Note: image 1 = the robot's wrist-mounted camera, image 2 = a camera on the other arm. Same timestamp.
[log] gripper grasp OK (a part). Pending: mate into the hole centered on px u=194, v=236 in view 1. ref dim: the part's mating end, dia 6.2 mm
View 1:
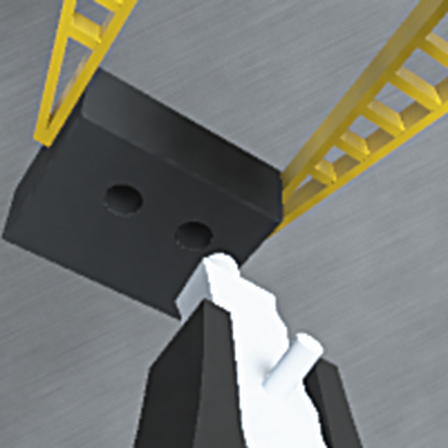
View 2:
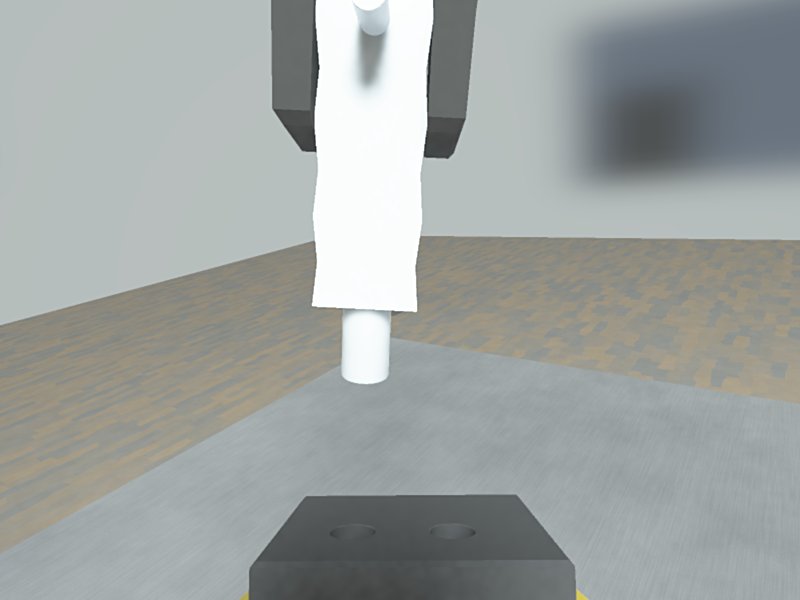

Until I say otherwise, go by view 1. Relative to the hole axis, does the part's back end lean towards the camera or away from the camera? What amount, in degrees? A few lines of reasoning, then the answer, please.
If it were straight, the part would be seen about 43° from end-on
It's seen about 25° from end-on
Its back end leans 43 - 25 = 18° towards the camera, so its leading end points away from the camera
So: Towards, 18°

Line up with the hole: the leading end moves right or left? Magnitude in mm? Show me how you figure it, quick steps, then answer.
Leading end at [217, 271], hole at [194, 236]
Gap along the axis ≈ 24.0 mm
Pushed straight in, it lands at [220, 179]
Its miss has a component of 23.7 px right
Scale that way ≈ 5.43 px/mm
Offset = 23.7 / 5.43 = 4.4 mm
So: Left, 4.4 mm

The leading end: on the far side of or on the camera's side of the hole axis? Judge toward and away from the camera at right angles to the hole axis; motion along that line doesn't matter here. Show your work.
View 1: leading end at [217, 271], hole at [194, 236]
View 2: leading end at [364, 375], hole at [352, 531]
Let g be the gap along the axis, d the offset away from view 1's camera, and s the offset to the right in view 1
s ≈ 4.4 mm
In view 1 it looks 5.2 mm out along the axis: 0.65 g + 0.76 d - 0.02 s = 5.2
In view 2 it looks 18.7 mm out along the axis: 0.95 g + 0.27 d - 0.12 s = 18.7
Solving: g = 24.1 mm, d = -13.7 mm
So: Camera's side

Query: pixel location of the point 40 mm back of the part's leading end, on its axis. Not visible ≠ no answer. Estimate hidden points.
[253, 408]

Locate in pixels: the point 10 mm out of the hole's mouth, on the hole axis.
[192, 272]

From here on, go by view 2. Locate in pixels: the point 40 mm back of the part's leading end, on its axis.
[376, 46]

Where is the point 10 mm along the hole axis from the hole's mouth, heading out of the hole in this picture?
[352, 464]

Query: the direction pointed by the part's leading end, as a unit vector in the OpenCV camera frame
[-0.05, 0.98, 0.22]

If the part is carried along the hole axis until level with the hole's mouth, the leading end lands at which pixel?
[365, 567]
